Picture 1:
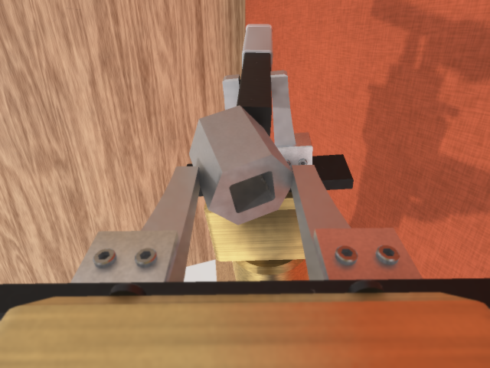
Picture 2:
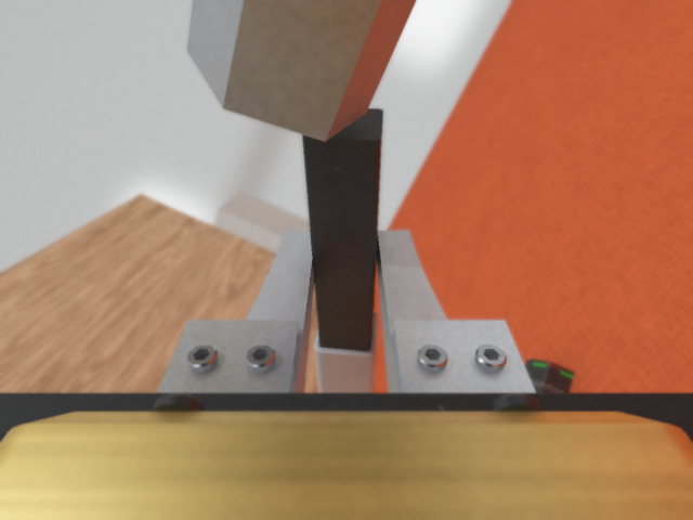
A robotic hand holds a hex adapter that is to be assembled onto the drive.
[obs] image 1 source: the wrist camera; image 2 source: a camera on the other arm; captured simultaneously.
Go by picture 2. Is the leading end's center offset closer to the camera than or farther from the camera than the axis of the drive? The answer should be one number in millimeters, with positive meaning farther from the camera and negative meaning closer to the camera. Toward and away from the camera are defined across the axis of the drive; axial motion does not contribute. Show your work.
Picture 2: leading end at (281, 85), drive at (344, 122)
Picture 1: leading end at (226, 140), drive at (253, 122)
Let g be the gap along the axis, d the offset away from picture 2's camera, and s the offset to the right in picture 2
s ≈ -9.9 mm
In picture 2 it looks 5.5 mm out along the axis: 0.92 g + 0.4 d + 0.03 s = 5.5
In picture 1 it looks 6.8 mm out along the axis: 0.51 g - 0.84 d - 0.19 s = 6.8
Solving: g = 7.0 mm, d = -1.6 mm
Answer: -1.6
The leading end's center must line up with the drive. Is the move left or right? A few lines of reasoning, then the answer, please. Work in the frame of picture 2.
Leading end at (281, 85), drive at (344, 122)
Gap along the axis ≈ 7.0 mm
Pushed straight on, it lands at (285, 128)
Its miss has a component of 59.1 px left
Scale that way ≈ 5.97 px/mm
Offset = 59.1 / 5.97 = 9.9 mm
Answer: Right
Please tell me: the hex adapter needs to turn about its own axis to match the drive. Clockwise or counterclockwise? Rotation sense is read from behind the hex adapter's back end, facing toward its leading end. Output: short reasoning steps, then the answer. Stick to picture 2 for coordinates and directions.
Across its leading end, its midline runs from (192, 54) to (360, 113)
Matched to the drive, that would run from (196, 49) to (360, 119)
So it's rolled about 9° counterclockwise
Answer: Clockwise
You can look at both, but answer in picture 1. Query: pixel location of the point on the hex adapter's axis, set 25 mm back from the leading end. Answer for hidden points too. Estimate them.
(250, 187)
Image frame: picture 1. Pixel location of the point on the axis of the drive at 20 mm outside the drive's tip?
(251, 155)
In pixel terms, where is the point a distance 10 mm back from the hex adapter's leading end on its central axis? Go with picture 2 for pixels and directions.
(300, 20)
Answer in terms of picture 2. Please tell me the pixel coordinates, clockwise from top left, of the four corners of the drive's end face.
(313, 106), (383, 108), (380, 140), (300, 137)
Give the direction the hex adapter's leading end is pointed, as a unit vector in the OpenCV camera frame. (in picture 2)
[-0.36, 0.65, 0.67]
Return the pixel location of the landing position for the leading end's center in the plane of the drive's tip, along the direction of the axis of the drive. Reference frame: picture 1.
(228, 129)
